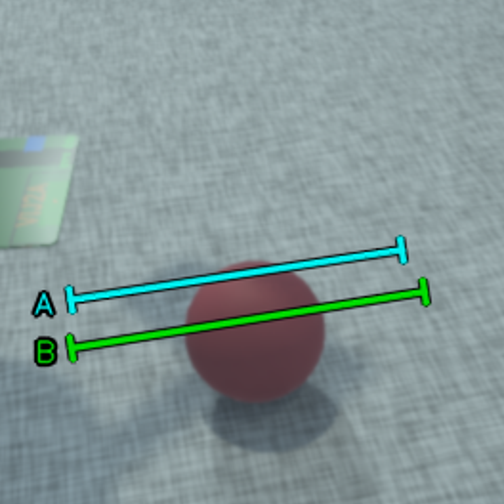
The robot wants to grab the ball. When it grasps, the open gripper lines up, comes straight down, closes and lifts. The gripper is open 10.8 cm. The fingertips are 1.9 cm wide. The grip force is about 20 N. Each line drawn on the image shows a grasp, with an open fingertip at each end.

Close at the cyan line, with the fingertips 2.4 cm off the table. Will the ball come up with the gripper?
No.
